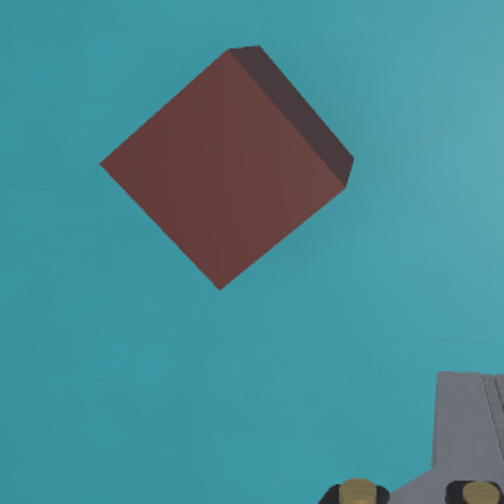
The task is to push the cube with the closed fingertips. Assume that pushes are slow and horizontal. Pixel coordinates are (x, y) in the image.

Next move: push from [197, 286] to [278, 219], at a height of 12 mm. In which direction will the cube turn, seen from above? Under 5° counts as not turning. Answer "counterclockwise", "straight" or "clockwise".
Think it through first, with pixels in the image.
In the image, it goes mostly right.
The center of mass is at [240, 160]. Projected to the push's height, it's at [249, 152].
The push's line passes below the center of mass.
Pushing right, below the center of mass, turns it counterclockwise.
Answer: counterclockwise
